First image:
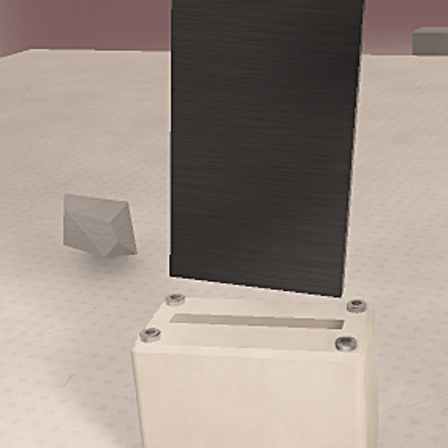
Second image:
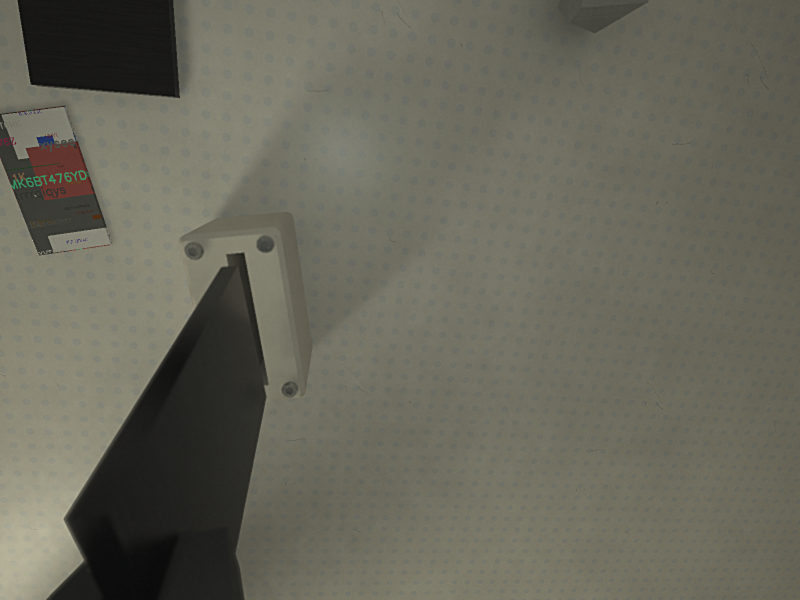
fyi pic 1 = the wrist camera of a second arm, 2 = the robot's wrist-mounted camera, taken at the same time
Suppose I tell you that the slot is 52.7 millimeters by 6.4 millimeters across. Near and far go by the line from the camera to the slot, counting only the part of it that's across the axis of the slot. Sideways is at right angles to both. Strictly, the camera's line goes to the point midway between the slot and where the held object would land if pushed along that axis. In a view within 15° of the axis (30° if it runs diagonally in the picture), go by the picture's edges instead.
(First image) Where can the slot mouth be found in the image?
(255, 321)
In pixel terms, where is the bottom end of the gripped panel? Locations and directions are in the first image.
(256, 284)
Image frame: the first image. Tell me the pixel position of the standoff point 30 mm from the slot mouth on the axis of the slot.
(249, 227)
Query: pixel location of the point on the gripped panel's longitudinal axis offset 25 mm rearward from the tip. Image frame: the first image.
(259, 204)
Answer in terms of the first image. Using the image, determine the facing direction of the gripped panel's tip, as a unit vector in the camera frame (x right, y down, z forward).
[-0.05, 0.94, 0.34]
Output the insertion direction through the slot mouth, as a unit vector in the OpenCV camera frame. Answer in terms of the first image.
[0.05, 0.94, 0.34]
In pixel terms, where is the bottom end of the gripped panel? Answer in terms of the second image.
(245, 335)
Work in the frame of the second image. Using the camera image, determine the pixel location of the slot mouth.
(248, 322)
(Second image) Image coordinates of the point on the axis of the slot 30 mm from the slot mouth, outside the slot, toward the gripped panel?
(229, 357)
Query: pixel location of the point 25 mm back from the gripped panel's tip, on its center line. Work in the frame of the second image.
(232, 375)
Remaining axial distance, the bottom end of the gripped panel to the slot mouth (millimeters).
11.7 mm
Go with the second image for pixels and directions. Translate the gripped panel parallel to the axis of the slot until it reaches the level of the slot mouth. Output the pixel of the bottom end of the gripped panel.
(251, 324)
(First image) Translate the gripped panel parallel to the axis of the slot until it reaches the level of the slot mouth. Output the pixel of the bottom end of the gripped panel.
(258, 319)
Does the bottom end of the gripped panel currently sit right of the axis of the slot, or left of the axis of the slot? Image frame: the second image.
Right
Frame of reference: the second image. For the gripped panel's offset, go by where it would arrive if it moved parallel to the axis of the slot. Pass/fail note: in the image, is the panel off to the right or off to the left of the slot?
Off to the right
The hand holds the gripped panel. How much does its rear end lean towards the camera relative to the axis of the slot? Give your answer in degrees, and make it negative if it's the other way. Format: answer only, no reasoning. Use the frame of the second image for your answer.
-4
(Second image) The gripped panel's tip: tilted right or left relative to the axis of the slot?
Left
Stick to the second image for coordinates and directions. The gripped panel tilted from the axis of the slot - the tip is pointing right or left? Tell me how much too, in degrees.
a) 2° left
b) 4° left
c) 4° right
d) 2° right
b
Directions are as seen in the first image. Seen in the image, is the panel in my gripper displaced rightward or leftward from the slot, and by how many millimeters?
Rightward, 0.8 mm
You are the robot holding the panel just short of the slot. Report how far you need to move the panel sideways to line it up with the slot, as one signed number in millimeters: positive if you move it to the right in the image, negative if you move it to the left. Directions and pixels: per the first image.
-0.8 mm
